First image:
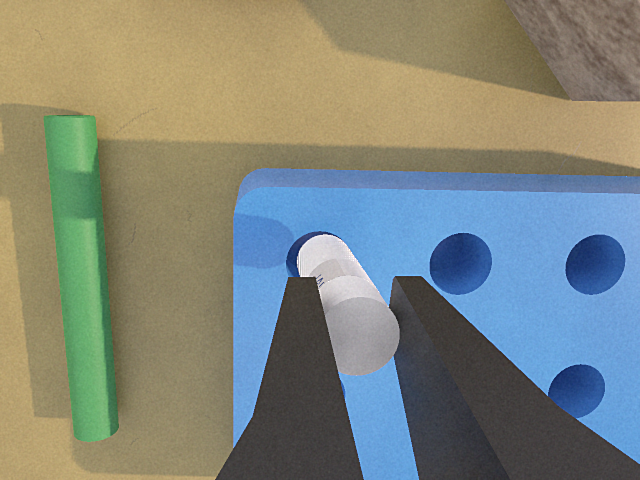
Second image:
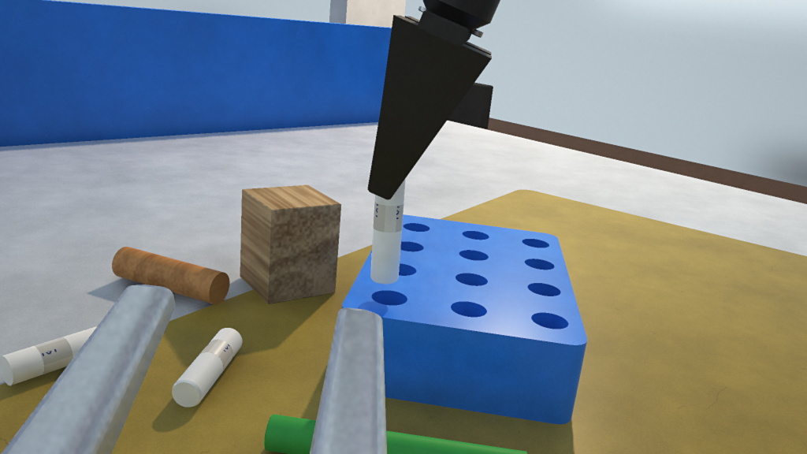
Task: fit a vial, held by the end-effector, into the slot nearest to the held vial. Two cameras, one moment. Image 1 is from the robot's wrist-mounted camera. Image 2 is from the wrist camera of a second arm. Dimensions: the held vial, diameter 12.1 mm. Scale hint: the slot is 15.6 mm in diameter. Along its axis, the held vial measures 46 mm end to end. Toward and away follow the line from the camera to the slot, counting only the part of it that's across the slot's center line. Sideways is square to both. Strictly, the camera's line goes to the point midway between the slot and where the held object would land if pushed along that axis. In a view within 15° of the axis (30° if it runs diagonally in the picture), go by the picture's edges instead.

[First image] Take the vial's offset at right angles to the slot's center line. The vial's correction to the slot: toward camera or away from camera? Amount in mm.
Away from camera, 3 mm.
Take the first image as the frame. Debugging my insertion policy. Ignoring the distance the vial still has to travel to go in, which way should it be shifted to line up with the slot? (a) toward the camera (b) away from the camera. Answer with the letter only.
b
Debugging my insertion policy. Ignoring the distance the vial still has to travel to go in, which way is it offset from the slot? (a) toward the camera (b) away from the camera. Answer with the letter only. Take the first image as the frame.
a
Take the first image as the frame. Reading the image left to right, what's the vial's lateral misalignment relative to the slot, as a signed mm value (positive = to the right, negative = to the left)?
+1 mm
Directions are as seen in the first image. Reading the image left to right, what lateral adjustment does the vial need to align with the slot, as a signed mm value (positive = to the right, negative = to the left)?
-1 mm
